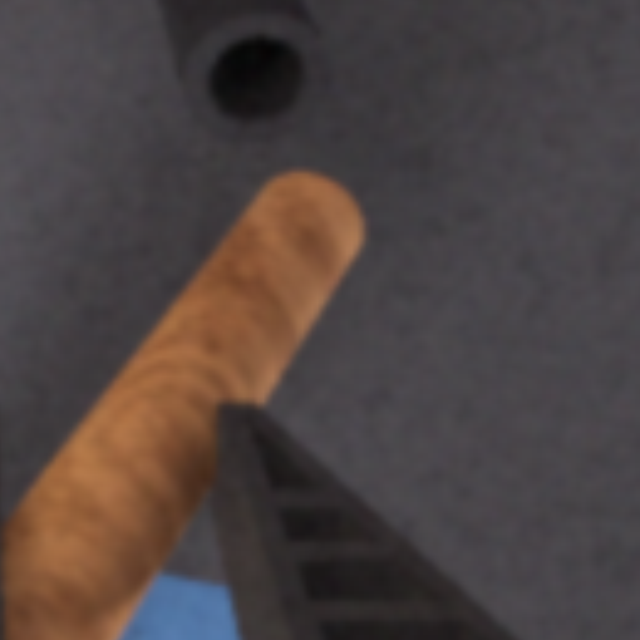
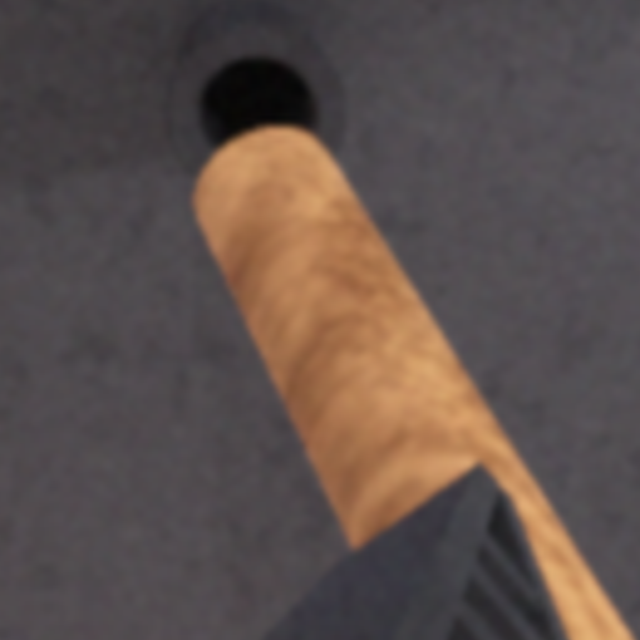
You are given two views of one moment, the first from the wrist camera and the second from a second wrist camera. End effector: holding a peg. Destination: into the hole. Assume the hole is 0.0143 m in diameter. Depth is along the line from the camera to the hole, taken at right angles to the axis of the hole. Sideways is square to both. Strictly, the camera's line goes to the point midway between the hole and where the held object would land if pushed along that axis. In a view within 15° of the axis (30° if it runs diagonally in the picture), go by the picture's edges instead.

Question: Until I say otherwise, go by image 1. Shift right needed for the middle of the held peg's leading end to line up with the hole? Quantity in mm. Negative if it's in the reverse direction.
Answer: -0.5
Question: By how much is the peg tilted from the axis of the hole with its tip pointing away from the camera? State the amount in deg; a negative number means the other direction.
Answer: +14.0
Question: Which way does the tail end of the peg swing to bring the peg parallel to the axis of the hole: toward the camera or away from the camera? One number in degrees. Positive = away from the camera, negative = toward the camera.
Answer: +14.0
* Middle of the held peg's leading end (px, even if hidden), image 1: x=311, y=217
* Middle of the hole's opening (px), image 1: x=257, y=80
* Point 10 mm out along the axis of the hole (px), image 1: x=268, y=111
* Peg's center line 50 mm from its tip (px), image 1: x=161, y=434
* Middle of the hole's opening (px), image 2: x=257, y=114
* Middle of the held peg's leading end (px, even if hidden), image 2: x=260, y=181
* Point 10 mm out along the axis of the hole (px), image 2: x=259, y=126
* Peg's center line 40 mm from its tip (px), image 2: x=421, y=476
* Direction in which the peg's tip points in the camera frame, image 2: [-0.35, -0.54, 0.77]
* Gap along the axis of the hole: 40.5 mm
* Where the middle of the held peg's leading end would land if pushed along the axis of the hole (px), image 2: x=250, y=119
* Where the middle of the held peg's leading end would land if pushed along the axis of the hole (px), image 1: x=258, y=74
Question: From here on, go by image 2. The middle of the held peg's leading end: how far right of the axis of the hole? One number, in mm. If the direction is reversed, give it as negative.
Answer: -0.8
